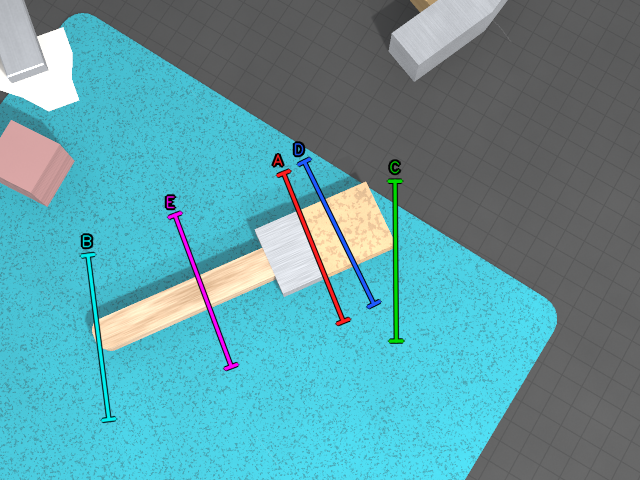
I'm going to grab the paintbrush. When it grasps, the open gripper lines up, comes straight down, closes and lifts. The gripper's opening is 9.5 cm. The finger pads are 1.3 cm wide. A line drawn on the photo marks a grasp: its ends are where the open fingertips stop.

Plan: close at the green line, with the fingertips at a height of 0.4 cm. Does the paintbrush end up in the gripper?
No
